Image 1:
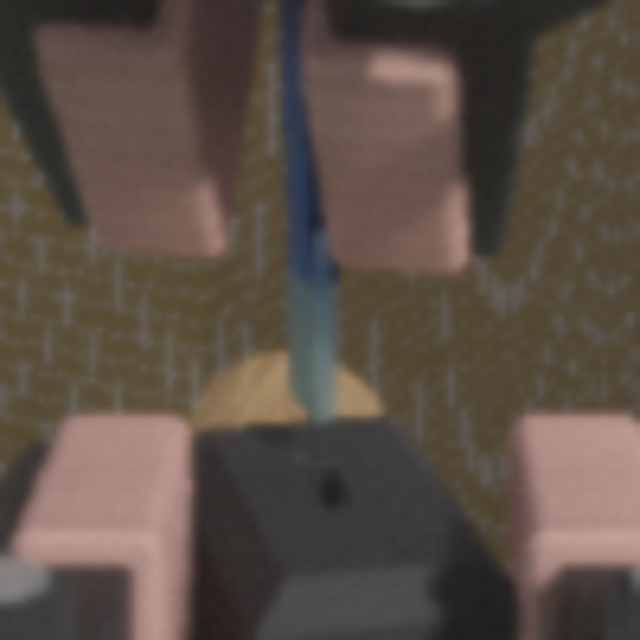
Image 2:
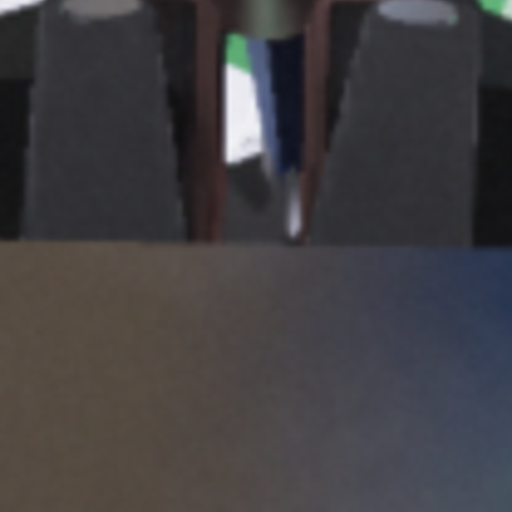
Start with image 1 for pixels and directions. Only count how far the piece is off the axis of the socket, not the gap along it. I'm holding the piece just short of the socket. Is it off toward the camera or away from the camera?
It's off away from the camera.
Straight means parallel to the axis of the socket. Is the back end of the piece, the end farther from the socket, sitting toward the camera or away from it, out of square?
Away from it
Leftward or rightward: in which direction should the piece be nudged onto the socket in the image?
Rightward
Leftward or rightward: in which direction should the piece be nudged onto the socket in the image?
Rightward
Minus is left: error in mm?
-1 mm
